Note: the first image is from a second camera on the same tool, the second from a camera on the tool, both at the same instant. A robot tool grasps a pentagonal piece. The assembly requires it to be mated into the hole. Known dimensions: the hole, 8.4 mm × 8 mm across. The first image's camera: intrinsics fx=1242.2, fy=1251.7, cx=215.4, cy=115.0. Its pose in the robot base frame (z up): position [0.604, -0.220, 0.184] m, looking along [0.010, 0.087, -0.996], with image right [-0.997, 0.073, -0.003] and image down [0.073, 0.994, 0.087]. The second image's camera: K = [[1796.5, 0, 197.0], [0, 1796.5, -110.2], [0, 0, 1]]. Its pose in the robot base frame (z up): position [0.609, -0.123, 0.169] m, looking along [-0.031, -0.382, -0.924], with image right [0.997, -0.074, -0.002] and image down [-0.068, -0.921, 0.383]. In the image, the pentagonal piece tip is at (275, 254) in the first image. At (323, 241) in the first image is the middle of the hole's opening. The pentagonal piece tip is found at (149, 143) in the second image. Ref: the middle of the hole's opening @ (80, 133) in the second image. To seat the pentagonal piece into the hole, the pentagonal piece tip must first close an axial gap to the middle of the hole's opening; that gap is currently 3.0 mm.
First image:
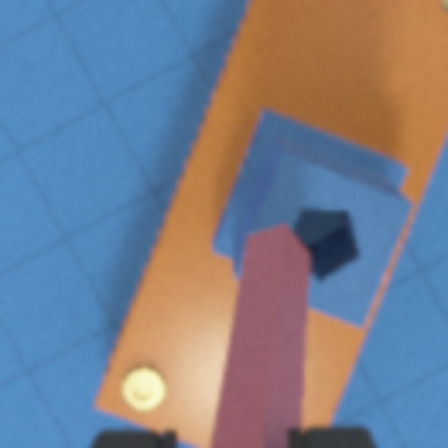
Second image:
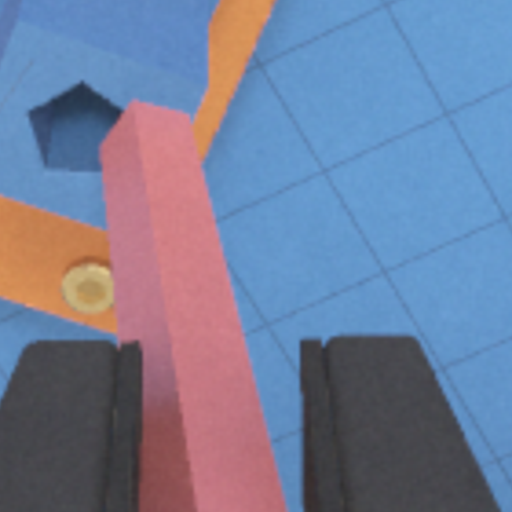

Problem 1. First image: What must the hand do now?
Tilt the pentagonal piece's rear end 5° to the right and 11° toward the top of the picture, pivoting on its tip. Roll it 23° clockwise, as seen from its rear end. Move the pentagonal piece 5.5 mm to the right and 0.9 mm toward the top of the picture. Then guide it straight in.
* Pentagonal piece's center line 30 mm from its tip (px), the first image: (260, 388)
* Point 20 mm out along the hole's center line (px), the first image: (340, 281)
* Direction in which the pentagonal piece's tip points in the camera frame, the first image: [0.09, -0.28, 0.96]
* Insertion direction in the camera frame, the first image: [0.00, -0.09, 1.00]
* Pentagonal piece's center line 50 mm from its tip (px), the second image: (208, 486)
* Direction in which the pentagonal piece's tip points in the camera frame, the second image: [-0.08, -0.20, 0.98]
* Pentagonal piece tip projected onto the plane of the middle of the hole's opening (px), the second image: (150, 124)
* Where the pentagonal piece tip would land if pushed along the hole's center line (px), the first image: (274, 249)

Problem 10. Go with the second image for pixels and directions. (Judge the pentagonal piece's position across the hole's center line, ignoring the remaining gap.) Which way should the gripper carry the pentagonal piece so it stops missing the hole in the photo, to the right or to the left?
It should carry it to the left.

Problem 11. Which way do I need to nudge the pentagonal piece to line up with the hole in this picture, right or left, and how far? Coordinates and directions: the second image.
Left, 5.4 mm

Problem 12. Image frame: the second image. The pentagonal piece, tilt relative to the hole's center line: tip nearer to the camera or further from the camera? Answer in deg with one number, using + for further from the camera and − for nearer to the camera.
+11

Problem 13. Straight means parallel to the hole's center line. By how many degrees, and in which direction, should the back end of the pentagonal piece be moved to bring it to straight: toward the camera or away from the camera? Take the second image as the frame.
11°, away from the camera
